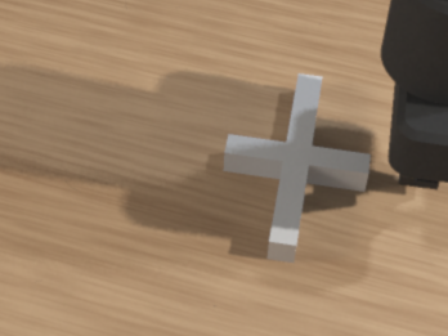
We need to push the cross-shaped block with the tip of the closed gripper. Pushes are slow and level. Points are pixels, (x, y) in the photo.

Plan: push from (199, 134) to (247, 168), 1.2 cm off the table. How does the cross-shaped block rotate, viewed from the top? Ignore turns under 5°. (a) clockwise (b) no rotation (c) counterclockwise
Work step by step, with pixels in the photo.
In the photo, it goes mostly right.
The center of mass is at (296, 162).
The push's line passes below the center of mass.
Pushing right, below the center of mass, turns it counterclockwise.
Answer: c
